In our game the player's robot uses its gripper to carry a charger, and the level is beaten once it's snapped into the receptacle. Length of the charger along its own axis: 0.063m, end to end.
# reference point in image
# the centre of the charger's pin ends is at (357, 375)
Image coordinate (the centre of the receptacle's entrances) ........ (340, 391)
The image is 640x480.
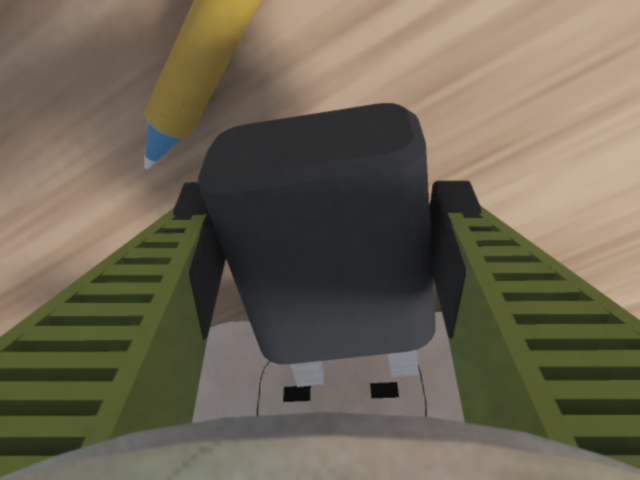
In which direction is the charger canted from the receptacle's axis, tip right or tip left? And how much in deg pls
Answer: right, 5.5°
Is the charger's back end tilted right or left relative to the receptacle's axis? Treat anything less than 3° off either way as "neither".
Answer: left
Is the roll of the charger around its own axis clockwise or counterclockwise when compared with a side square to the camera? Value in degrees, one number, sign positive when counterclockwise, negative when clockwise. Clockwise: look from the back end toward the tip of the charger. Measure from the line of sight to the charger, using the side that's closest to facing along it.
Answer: -6.9
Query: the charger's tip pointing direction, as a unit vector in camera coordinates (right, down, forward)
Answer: [0.17, 0.77, 0.62]
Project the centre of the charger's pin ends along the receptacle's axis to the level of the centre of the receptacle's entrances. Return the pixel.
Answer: (358, 400)
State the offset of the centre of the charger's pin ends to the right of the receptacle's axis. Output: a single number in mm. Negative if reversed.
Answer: +4
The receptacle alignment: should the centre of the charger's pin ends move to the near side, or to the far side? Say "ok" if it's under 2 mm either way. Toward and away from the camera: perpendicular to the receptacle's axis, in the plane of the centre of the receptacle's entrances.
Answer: far side
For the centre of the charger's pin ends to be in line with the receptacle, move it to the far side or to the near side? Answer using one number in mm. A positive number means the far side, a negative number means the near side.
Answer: +3
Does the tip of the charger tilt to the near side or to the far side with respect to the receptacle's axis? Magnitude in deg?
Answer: far side, 0.1°
